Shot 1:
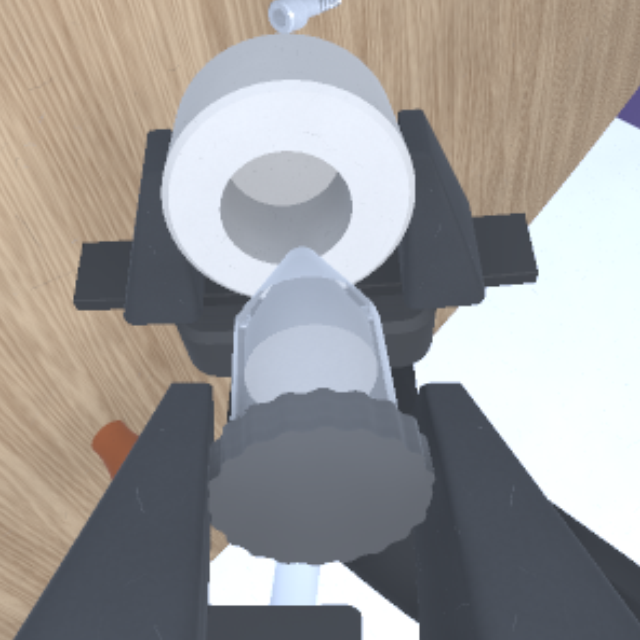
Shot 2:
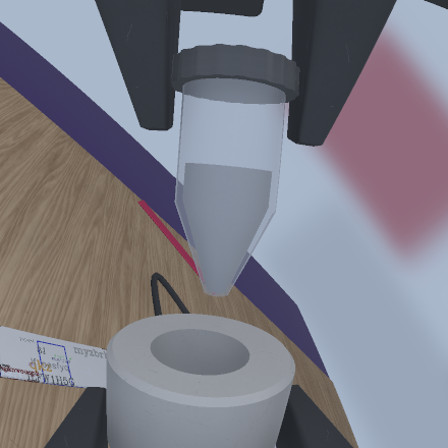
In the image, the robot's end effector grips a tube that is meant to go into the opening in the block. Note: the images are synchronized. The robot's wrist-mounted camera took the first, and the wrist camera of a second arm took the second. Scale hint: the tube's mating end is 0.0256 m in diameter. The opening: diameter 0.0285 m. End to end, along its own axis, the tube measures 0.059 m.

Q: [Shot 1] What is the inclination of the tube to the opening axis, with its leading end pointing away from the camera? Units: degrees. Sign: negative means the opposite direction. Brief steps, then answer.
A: If it were straight, the tube would be seen about 34° from end-on
It's seen about 35° from end-on
Its tail end leans 35 - 34 = 1° away from the camera, so its leading end points towards the camera
Final answer: -1
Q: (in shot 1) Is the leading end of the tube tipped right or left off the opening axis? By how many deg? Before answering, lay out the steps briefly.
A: Leading end at (301, 260)
50 mm back along its center line: (317, 453)
If it were straight, that would be at (315, 451)
The difference has a component of 1.4 px right
At about 6.87 px/mm, that's 1.4 / 6.87 = 0.2 mm
Its tail end leans asin(0.2 / 50) = 0° that way
Final answer: 0°
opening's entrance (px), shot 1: (286, 210)
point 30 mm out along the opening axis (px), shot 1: (291, 293)
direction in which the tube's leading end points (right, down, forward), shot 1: [0.02, -0.47, 0.88]
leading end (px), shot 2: (216, 292)
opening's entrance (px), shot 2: (200, 349)
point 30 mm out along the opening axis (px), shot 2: (211, 245)
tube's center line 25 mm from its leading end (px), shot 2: (225, 198)
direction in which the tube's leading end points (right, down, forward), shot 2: [-0.07, 0.96, 0.28]
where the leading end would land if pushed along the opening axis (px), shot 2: (208, 351)
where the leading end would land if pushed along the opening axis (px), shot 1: (297, 214)
